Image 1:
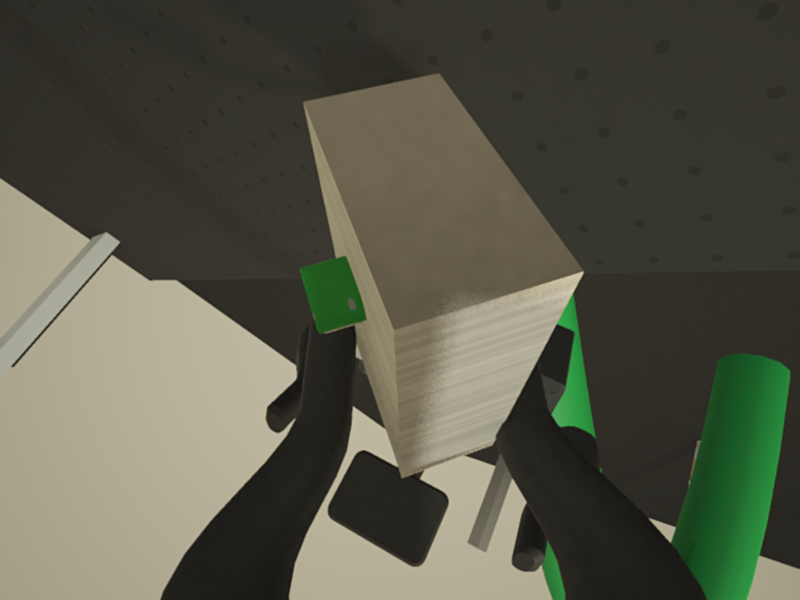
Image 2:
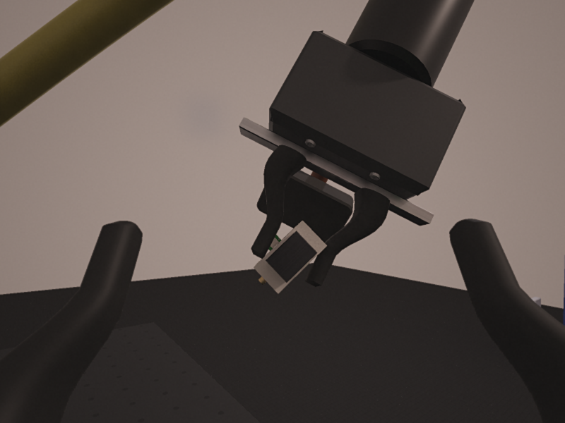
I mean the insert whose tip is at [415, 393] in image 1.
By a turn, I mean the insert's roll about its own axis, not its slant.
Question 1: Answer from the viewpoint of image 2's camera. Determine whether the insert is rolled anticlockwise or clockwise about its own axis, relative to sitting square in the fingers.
clockwise
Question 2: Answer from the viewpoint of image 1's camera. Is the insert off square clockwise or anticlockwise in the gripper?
anticlockwise
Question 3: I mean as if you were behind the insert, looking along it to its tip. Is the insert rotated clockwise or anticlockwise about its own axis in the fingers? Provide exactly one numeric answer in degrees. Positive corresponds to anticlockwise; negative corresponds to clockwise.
19
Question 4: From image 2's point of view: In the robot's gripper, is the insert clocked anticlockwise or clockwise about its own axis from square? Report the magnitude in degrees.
19° clockwise
